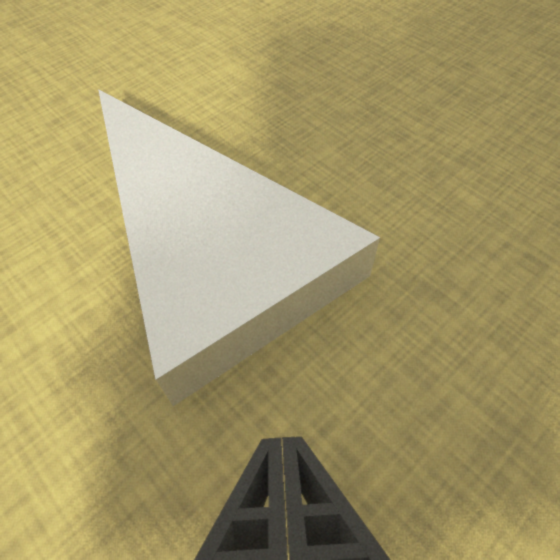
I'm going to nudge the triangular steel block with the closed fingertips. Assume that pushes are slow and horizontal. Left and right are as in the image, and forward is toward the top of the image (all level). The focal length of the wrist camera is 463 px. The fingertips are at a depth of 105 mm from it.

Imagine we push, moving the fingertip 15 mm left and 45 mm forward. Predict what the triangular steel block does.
It slides along with almost no turn.

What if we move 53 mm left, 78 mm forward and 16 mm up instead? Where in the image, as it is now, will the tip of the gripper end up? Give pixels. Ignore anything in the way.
[100, 164]

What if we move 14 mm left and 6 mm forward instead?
[224, 428]

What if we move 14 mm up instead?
[281, 439]
